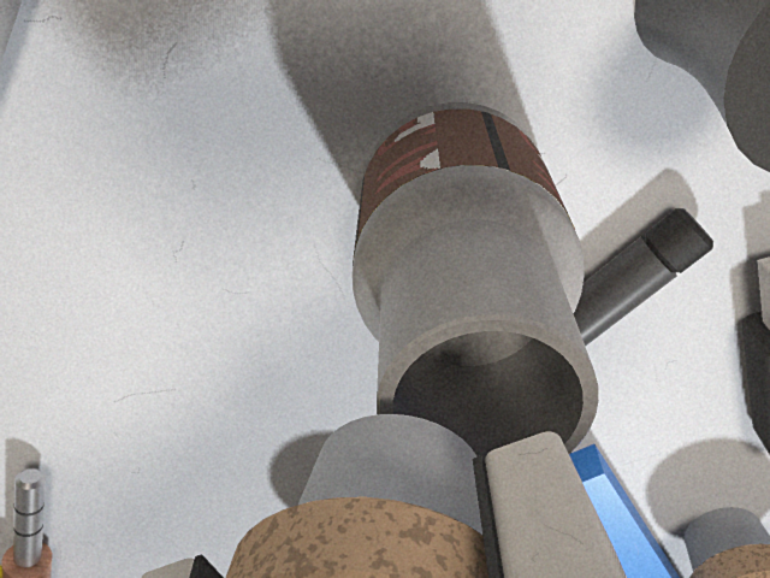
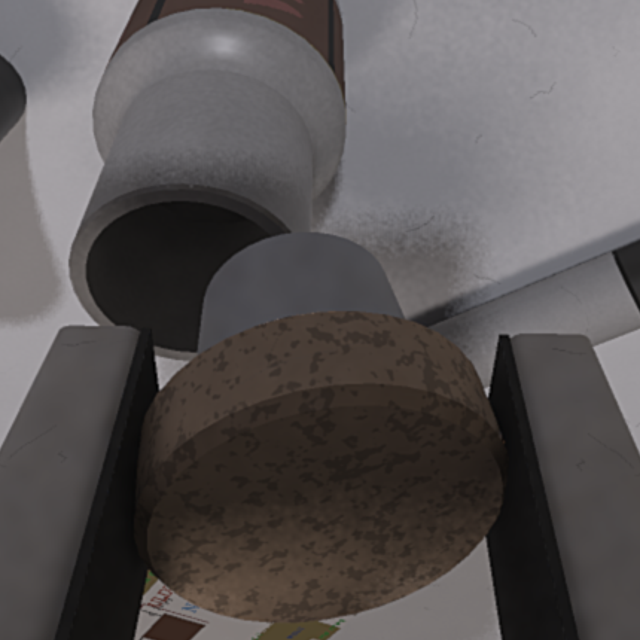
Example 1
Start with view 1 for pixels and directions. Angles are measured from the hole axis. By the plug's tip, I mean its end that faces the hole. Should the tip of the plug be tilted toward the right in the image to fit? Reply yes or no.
no
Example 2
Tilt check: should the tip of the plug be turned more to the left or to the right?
left
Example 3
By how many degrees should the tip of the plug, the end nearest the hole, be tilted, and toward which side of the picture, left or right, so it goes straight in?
7° to the left
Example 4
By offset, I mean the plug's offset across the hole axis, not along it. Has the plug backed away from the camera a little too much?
Yes
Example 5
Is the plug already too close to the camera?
No
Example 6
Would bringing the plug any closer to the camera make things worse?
No
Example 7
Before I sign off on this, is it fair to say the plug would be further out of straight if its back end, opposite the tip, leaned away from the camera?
Yes
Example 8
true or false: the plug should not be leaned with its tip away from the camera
false
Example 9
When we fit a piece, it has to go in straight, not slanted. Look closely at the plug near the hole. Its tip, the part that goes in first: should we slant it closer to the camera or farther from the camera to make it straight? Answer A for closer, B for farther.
B
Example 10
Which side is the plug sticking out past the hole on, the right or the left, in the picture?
left
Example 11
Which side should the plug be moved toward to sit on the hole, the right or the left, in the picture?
right
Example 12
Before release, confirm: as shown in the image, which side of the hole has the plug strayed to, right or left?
Left
